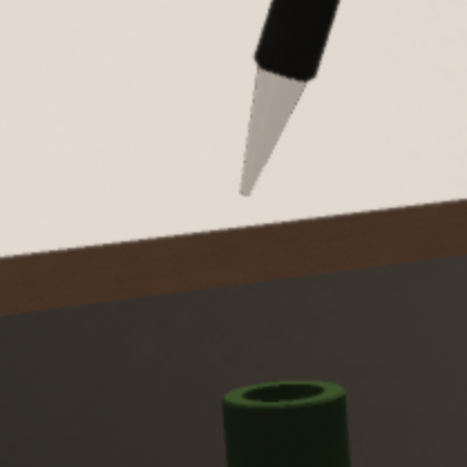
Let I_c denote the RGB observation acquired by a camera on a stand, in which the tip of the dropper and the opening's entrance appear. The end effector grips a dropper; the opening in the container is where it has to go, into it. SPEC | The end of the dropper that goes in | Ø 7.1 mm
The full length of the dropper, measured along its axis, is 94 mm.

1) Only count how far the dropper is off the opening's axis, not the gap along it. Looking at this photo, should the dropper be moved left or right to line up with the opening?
It should be moved right.

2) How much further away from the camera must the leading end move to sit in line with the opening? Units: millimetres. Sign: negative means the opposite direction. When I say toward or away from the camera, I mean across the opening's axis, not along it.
10

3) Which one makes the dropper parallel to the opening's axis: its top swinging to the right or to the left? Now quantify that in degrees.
left, 22 degrees

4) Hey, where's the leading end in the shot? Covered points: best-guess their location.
(244, 194)

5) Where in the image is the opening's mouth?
(283, 392)

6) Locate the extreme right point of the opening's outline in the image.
(325, 389)

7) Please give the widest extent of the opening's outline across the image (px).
84 px

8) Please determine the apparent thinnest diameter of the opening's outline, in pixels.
17 px

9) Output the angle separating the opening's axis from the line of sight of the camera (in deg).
78 degrees

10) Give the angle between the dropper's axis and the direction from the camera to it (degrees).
84 degrees

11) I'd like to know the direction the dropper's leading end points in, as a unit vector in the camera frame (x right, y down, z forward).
[-0.30, 0.95, 0.11]

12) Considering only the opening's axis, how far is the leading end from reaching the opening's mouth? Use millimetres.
30 mm

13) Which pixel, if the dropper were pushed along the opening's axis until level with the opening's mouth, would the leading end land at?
(260, 409)
